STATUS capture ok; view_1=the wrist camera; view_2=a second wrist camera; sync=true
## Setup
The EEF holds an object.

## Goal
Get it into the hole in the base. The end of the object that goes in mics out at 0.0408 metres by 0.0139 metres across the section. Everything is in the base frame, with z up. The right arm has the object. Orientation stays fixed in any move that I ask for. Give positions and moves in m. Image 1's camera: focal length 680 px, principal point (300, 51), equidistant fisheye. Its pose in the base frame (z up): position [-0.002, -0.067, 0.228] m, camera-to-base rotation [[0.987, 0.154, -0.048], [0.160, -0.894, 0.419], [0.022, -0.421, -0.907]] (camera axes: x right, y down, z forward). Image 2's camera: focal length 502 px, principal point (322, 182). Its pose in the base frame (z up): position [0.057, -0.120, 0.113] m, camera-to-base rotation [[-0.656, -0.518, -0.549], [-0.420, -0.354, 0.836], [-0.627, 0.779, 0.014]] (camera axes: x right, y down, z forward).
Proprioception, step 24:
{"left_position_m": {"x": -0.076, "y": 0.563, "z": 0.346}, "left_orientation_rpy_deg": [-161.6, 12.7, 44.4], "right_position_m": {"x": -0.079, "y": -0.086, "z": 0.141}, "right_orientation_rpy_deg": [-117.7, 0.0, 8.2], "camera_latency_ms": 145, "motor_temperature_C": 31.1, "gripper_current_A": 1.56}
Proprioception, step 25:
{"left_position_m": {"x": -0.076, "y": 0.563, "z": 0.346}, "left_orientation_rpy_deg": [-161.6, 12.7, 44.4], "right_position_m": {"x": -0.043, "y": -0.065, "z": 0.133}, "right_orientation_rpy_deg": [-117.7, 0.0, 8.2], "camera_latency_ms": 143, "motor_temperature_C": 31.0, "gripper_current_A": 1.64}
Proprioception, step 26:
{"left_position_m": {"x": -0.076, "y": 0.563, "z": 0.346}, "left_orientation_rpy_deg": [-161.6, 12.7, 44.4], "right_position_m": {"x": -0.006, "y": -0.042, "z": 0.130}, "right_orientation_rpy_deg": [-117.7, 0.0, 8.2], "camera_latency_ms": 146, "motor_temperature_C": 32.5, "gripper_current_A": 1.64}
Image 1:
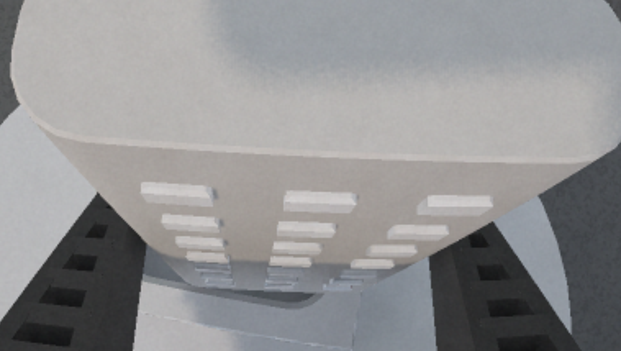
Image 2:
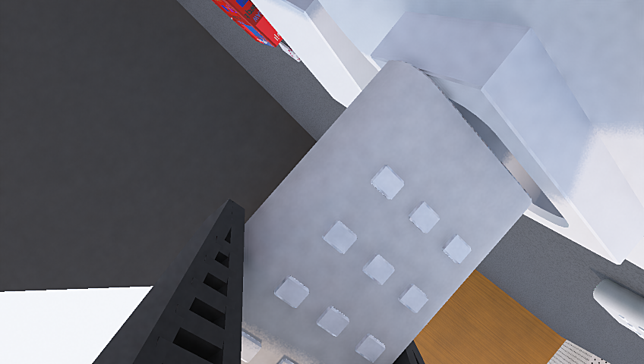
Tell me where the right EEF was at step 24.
{"x": -0.079, "y": -0.086, "z": 0.141}
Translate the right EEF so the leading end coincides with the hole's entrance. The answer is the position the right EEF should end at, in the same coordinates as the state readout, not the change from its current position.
{"x": -0.017, "y": -0.043, "z": 0.129}
